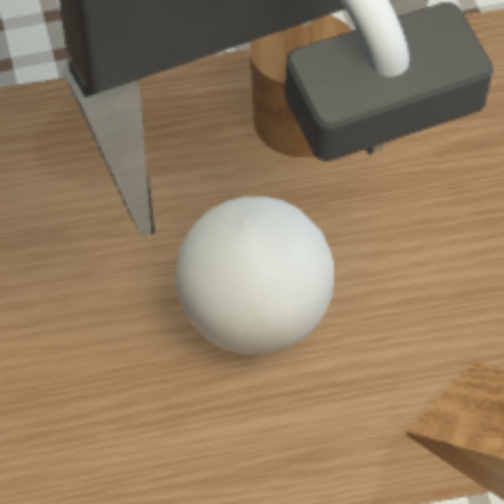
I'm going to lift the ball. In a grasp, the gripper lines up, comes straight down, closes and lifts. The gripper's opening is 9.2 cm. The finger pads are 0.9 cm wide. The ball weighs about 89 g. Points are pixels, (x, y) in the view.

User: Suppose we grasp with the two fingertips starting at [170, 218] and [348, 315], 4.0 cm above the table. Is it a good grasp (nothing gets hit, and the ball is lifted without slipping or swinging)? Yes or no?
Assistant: Yes
